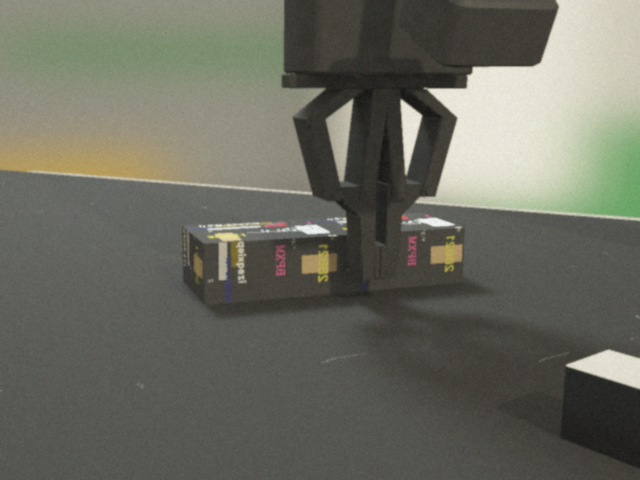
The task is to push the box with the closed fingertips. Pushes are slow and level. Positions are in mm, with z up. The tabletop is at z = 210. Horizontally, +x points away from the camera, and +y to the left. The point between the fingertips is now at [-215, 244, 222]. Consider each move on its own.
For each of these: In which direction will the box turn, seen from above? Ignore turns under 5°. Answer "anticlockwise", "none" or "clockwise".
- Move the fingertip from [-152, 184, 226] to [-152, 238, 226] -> anticlockwise
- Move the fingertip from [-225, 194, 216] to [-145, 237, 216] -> anticlockwise
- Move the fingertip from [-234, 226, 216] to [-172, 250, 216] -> anticlockwise
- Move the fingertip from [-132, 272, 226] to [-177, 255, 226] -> clockwise
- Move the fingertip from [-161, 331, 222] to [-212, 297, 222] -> anticlockwise
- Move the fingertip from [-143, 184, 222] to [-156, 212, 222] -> none
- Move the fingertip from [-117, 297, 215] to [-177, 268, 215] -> none
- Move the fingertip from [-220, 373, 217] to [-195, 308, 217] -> none
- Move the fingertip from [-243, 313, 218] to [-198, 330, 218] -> clockwise
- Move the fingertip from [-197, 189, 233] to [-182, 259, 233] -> anticlockwise
